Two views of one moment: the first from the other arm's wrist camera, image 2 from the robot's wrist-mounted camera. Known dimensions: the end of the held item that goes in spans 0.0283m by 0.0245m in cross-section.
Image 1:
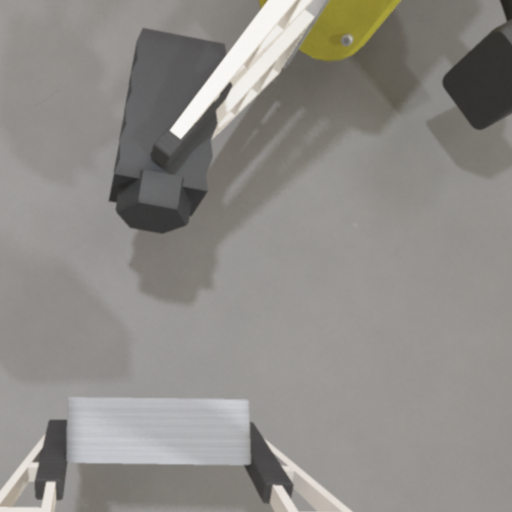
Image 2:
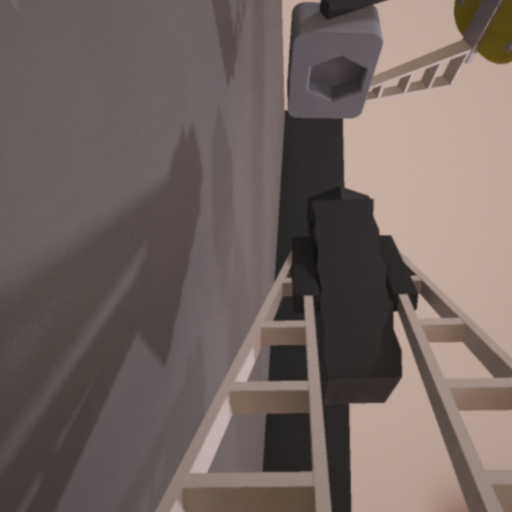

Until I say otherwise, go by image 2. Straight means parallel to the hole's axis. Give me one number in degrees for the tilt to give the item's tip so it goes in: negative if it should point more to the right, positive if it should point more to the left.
-2°
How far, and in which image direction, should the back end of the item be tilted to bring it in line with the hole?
2° to the left
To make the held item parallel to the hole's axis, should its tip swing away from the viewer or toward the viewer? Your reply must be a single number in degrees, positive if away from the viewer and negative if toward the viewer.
-9
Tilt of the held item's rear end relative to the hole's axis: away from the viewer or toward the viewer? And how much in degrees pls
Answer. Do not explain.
Toward, 9 degrees
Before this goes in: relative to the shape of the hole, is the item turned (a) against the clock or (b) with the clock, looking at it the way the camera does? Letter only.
a
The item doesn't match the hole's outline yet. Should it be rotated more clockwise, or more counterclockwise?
It should be rotated more clockwise.
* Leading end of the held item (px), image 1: [151, 219]
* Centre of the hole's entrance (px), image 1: [155, 399]
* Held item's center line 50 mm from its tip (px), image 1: [170, 99]
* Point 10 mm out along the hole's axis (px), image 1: [154, 370]
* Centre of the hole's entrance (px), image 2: [336, 80]
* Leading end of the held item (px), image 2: [337, 206]
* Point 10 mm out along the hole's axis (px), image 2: [337, 96]
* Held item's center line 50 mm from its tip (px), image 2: [352, 329]
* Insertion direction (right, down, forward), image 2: [-0.01, -0.86, 0.50]
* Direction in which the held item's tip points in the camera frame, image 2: [-0.02, -0.78, 0.63]
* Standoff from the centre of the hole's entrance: 67.9 mm
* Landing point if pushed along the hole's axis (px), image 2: [326, 80]
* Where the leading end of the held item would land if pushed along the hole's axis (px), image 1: [152, 399]
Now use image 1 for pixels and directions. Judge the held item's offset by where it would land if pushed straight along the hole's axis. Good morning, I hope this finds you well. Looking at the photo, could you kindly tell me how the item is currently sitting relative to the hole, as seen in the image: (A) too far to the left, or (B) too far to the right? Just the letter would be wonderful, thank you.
A
